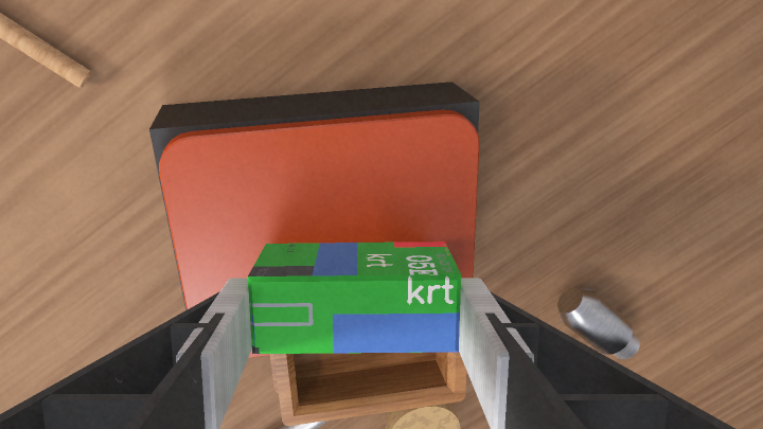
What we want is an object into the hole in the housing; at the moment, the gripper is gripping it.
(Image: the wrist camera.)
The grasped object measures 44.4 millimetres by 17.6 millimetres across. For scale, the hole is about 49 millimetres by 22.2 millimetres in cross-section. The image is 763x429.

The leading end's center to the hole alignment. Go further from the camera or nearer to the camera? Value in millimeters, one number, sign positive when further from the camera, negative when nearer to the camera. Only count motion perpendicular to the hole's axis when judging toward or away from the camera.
46.7

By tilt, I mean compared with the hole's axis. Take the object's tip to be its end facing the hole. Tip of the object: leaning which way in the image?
Right

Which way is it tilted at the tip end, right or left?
right

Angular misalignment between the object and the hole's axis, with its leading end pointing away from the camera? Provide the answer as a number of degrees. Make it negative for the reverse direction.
13

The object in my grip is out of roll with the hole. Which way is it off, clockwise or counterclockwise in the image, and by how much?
Clockwise, by 3°.

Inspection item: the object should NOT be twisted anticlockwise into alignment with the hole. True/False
False

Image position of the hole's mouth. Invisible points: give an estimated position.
[374, 372]

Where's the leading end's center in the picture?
[355, 275]

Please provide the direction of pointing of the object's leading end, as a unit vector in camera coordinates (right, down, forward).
[0.01, -0.26, 0.97]

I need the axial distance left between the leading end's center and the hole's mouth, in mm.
17.6 mm

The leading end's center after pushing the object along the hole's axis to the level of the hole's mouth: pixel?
[346, 244]
